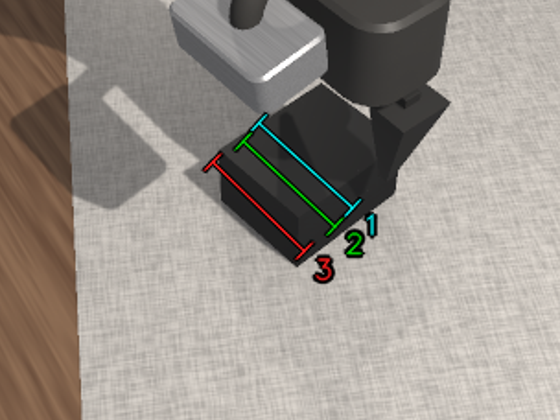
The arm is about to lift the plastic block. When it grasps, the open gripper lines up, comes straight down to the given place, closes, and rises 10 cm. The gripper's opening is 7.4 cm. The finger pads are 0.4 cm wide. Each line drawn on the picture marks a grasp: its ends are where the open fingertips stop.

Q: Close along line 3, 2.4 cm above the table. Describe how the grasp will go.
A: It's held firmly, and lifts cleanly.
